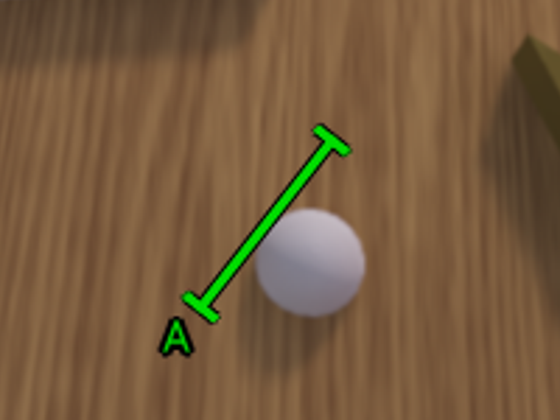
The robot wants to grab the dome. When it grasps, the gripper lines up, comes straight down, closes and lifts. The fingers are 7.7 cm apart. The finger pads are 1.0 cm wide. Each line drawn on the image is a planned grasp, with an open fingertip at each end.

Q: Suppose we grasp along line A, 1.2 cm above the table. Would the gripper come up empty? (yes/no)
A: yes
